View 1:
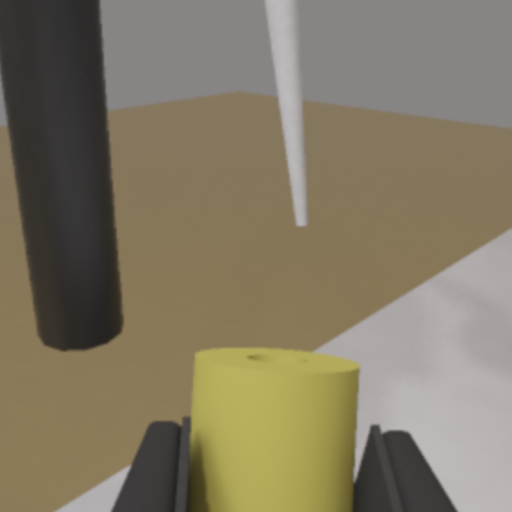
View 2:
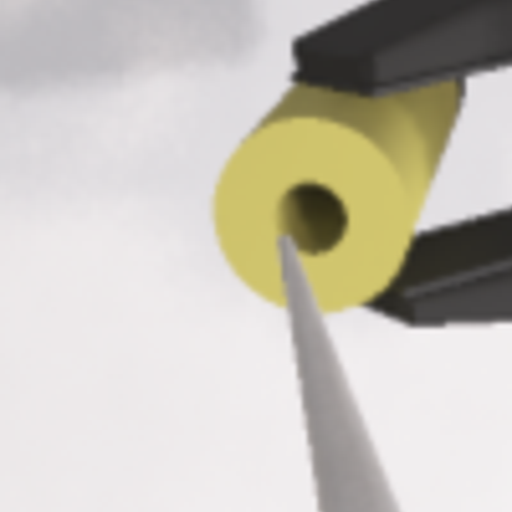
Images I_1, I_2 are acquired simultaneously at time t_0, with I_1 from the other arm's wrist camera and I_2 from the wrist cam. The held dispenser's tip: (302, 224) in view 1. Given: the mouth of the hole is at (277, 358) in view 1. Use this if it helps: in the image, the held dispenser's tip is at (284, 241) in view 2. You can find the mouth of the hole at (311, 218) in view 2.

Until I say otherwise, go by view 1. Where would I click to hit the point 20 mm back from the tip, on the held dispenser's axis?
(284, 32)
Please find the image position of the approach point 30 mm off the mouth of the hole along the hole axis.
(292, 84)
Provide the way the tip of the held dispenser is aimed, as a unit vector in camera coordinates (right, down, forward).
[0.11, 0.97, 0.21]
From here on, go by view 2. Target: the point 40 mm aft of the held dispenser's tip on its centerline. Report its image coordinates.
(356, 504)
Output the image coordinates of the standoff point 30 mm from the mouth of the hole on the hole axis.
(247, 323)
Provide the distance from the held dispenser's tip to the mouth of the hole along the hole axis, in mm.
15 mm
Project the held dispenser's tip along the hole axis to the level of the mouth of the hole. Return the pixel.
(312, 197)
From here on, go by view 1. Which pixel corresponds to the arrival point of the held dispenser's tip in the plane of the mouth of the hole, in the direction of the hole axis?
(294, 360)
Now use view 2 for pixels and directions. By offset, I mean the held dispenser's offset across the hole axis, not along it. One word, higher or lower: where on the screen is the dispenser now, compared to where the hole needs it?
higher
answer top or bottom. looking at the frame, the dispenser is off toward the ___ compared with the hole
top
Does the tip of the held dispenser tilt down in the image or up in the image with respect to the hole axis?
Up
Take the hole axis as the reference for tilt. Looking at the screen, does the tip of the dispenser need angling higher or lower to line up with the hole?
Lower
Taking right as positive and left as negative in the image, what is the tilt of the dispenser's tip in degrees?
-16°
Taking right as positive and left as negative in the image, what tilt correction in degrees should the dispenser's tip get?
16°
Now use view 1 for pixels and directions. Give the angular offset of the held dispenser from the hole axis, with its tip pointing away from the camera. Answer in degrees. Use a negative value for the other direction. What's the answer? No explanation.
+16
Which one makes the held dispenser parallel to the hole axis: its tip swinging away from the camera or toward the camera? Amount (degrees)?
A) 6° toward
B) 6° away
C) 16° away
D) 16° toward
D
